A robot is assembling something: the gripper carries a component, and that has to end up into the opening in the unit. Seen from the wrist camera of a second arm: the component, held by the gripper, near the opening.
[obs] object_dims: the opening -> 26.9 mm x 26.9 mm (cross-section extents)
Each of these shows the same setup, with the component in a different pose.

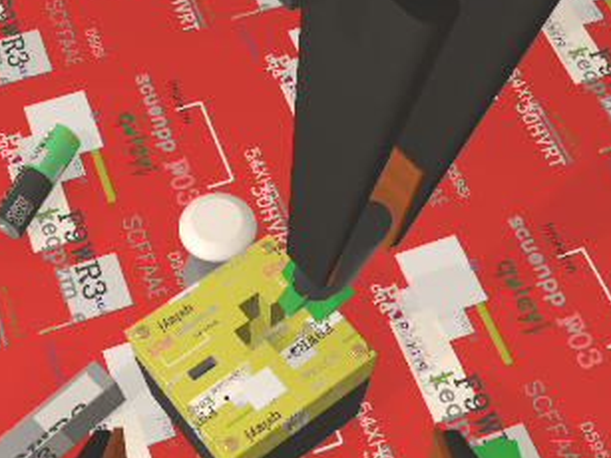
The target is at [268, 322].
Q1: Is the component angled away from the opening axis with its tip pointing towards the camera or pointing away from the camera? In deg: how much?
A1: 8° away

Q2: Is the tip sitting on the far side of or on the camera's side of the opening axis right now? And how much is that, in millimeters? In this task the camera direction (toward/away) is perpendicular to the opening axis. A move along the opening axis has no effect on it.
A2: 3 mm to the far side

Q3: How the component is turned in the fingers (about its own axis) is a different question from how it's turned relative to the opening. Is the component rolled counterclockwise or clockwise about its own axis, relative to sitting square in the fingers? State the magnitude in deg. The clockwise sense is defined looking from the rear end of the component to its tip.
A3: 3° counterclockwise
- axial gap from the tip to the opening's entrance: 19 mm

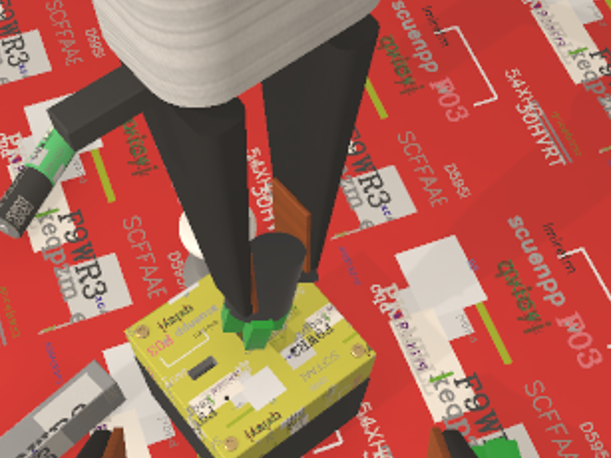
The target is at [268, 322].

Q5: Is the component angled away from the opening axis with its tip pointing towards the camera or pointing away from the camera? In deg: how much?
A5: 5° away

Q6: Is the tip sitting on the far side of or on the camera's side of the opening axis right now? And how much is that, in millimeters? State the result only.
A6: 1 mm to the camera's side

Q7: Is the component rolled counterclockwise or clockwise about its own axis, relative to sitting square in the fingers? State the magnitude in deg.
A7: 31° clockwise
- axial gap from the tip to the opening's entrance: 2 mm

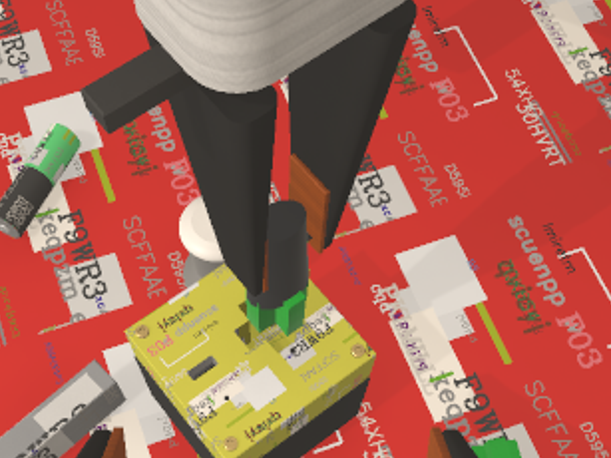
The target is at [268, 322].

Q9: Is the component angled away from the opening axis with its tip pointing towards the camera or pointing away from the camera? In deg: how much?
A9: 0°

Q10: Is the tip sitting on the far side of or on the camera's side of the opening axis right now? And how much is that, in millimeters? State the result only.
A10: 3 mm to the far side

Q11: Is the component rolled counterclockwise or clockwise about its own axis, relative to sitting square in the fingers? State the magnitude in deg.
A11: 0°
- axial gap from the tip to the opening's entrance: 5 mm

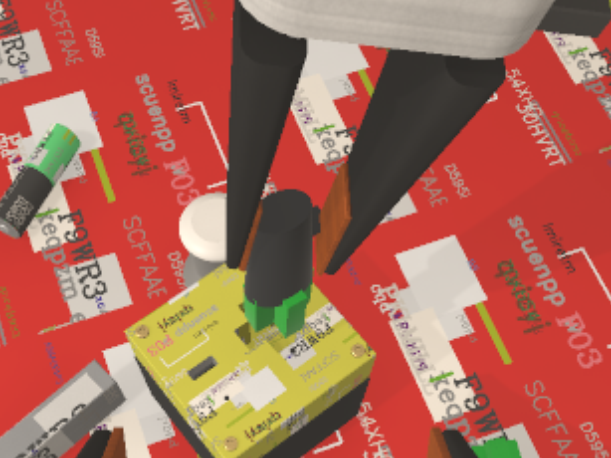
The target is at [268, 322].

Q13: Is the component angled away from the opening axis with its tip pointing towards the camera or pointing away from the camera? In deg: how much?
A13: 1° towards

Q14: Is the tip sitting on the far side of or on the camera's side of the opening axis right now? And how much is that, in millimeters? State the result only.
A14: 6 mm to the camera's side

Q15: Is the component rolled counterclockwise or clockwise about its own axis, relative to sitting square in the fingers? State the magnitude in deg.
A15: 30° counterclockwise
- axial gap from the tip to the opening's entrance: 21 mm
